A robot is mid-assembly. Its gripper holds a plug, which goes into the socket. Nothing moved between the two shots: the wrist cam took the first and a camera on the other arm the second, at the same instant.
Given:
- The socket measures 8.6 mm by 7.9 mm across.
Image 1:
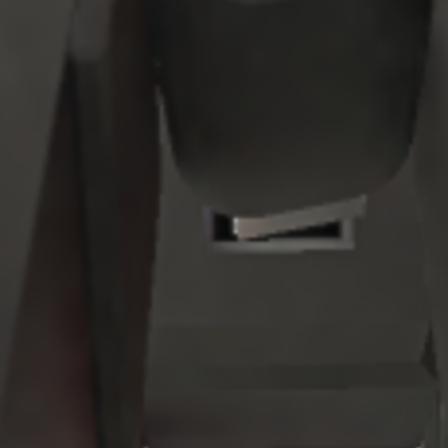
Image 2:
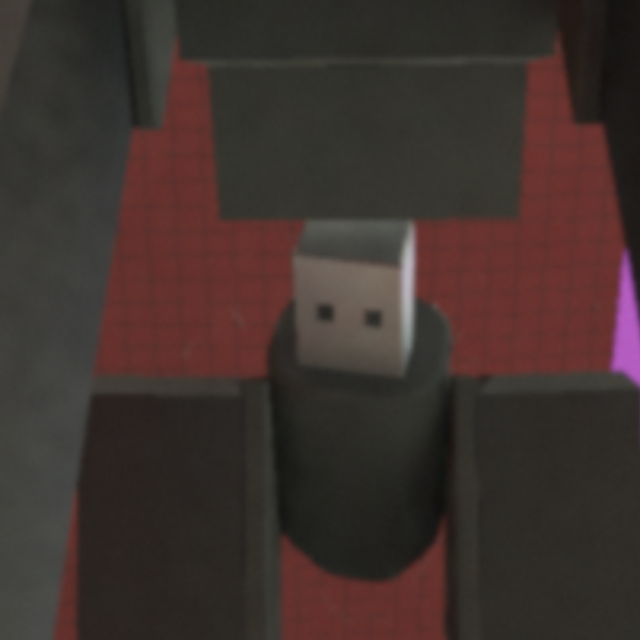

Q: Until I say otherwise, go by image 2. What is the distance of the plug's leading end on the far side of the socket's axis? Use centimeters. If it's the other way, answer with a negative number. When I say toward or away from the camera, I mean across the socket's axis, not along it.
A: -0.17
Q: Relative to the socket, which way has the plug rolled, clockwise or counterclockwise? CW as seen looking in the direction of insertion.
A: Counterclockwise
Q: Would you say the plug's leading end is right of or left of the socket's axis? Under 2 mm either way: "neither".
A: neither
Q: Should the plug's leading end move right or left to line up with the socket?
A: Right
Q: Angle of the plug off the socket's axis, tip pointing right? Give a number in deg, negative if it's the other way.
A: 0
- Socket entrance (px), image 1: (277, 183)
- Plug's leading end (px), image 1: (289, 174)
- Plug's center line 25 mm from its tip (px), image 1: (285, 32)
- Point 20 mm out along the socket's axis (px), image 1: (273, 83)
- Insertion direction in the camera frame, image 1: [0.00, 0.32, 0.95]
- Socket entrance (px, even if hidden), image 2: (367, 129)
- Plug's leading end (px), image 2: (357, 225)
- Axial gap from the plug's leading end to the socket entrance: 0.76 cm
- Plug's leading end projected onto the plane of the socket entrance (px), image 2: (356, 145)
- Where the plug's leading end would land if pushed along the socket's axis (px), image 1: (289, 207)
